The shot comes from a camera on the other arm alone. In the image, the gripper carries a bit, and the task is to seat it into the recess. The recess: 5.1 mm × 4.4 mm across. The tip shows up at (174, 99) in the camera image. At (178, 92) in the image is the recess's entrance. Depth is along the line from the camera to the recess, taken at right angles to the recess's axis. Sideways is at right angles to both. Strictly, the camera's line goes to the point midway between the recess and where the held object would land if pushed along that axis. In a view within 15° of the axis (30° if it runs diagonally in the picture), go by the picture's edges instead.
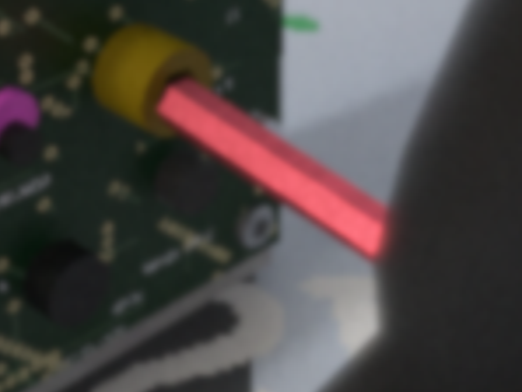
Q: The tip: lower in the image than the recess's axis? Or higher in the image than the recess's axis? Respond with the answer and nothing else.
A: lower
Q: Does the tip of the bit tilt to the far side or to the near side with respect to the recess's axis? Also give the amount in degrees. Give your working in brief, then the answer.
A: Tip at (174, 99)
20 mm back along its center line: (342, 210)
If it were straight, that would be at (336, 185)
The difference has a component of 19.8 px to the far side
At about 6.6 px/mm, that's 19.8 / 6.6 = 3.0 mm
Its rear end leans asin(3.0 / 20) = 9° that way, so its tip points to the near side
=> near side, 9 degrees
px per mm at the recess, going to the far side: 7.1
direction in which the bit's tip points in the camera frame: [-0.78, -0.45, 0.45]
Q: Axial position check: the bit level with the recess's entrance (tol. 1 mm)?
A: yes
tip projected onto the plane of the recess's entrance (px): (169, 96)
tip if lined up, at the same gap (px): (183, 95)
